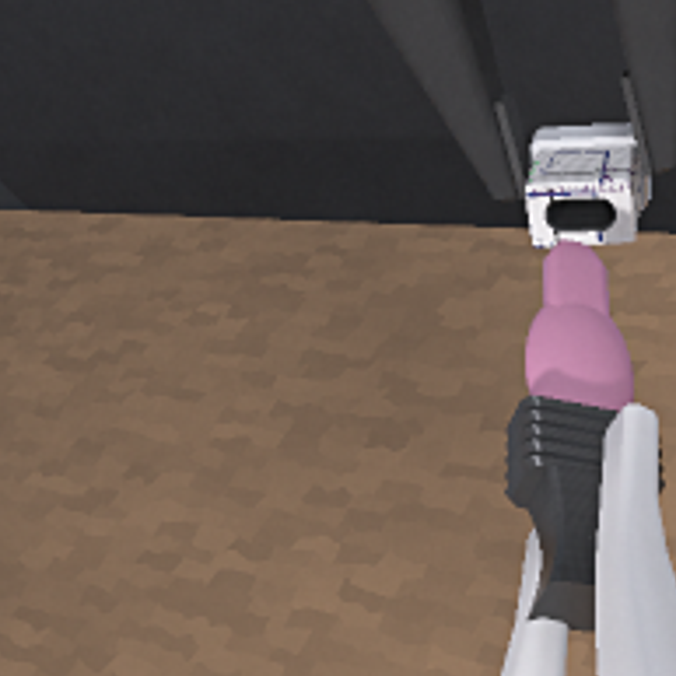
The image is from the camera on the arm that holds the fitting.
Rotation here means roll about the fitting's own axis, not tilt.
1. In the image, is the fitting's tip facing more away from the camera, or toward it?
away
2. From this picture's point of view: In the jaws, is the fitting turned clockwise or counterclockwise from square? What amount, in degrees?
counterclockwise, 12 degrees
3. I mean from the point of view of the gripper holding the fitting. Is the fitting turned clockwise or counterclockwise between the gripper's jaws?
counterclockwise
